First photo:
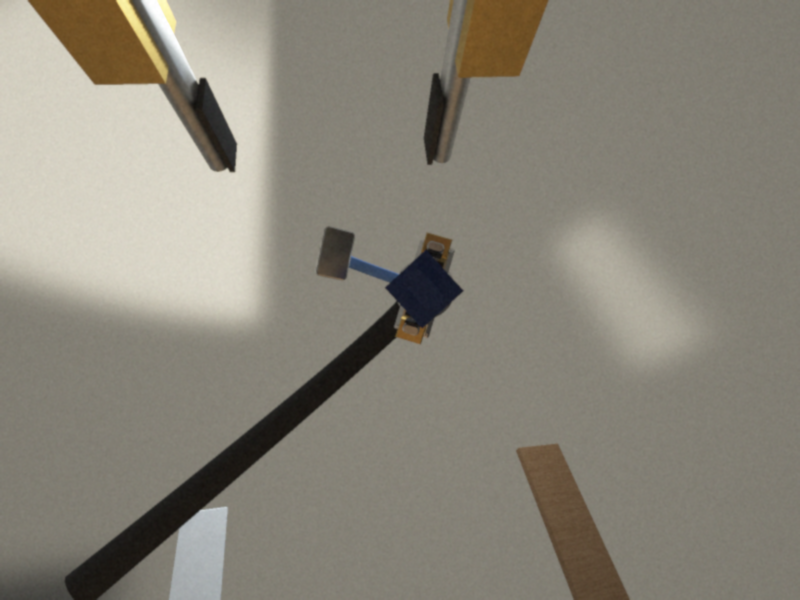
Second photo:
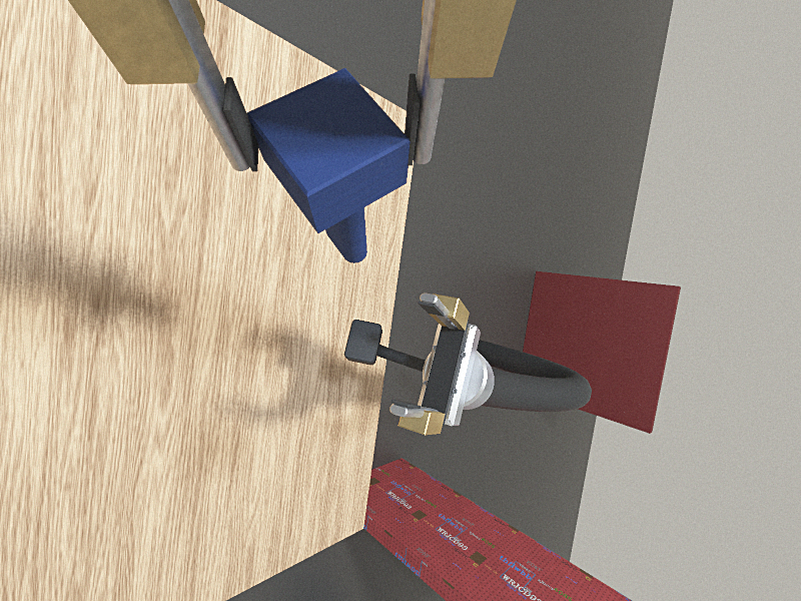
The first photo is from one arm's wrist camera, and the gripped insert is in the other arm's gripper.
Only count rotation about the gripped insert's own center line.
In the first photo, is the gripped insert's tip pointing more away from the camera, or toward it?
Toward
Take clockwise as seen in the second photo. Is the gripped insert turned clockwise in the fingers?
No
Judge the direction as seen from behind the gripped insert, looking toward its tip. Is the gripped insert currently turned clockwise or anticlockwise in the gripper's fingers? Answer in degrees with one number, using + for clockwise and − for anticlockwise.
-31
